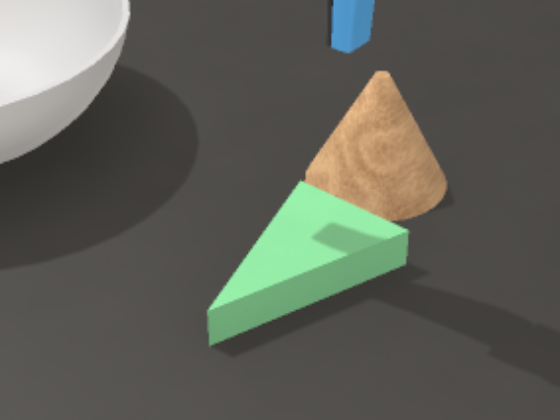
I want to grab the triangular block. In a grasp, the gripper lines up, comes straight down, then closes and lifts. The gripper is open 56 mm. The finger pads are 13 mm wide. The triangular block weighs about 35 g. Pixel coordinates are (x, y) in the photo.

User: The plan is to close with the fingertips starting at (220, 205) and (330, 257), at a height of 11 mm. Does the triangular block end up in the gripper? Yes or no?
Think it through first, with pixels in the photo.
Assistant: Way in: a finger hits the triangular block at (323, 255).
Answer: No
